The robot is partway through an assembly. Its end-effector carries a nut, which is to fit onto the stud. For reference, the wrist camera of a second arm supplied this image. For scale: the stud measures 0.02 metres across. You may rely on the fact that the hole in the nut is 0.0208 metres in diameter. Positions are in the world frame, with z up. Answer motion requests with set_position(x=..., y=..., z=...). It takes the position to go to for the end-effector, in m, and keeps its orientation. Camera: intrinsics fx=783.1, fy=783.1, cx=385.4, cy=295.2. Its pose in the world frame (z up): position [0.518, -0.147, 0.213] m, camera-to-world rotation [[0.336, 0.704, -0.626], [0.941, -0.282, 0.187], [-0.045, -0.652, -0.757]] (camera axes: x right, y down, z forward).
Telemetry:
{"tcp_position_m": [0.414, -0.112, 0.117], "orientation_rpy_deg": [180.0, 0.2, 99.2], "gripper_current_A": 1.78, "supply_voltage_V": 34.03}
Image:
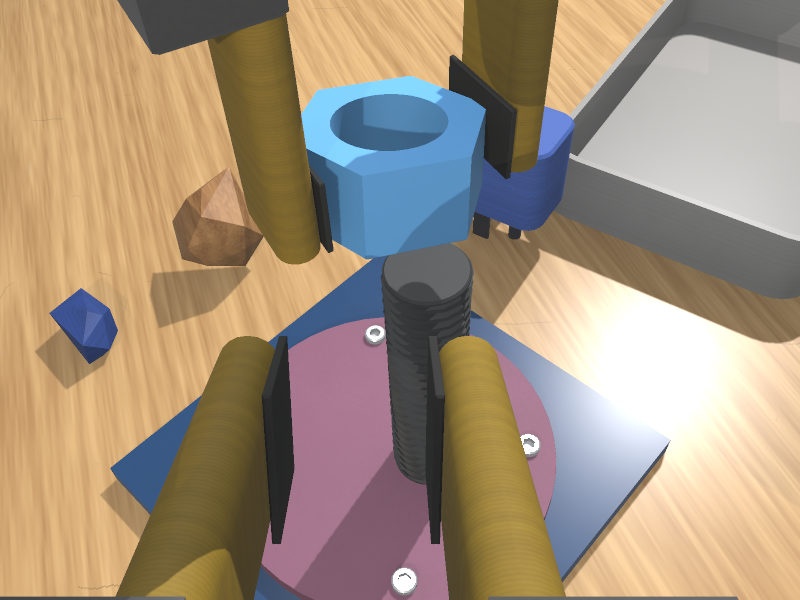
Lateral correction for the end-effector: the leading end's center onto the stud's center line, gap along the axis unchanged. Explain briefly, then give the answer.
Now at [0.414, -0.112, 0.117]
Move by [0.001, 0.007, 0.000]
x: 0.414 + 0.001 = 0.415
y: -0.112 + 0.007 = -0.105
z: 0.117 + 0.000 = 0.117
Answer: set_position(x=0.415, y=-0.105, z=0.117)
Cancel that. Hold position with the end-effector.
set_position(x=0.414, y=-0.112, z=0.117)
